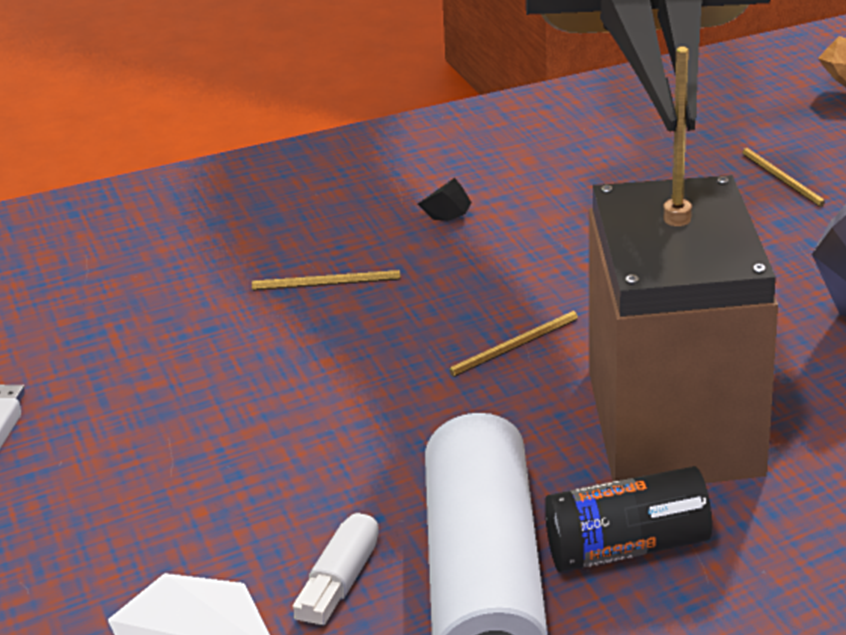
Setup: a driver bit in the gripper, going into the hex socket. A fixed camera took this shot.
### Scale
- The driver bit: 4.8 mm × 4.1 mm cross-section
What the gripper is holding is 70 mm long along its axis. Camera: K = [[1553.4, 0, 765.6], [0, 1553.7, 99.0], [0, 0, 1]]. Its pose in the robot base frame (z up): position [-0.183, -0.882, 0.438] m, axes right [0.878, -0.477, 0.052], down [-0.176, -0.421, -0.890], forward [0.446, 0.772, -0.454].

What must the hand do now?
It's lined up and straight, so push it straight in.
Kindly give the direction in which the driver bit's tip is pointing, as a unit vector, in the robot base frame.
[0.00, 0.00, -1.00]
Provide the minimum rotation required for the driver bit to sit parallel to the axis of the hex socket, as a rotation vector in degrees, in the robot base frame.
[0, 0, 0]
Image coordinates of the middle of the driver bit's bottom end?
[677, 202]
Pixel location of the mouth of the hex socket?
[677, 205]
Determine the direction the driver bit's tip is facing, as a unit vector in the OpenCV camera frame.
[-0.05, 0.89, 0.45]
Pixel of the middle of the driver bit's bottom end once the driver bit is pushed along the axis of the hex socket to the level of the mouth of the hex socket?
[677, 205]
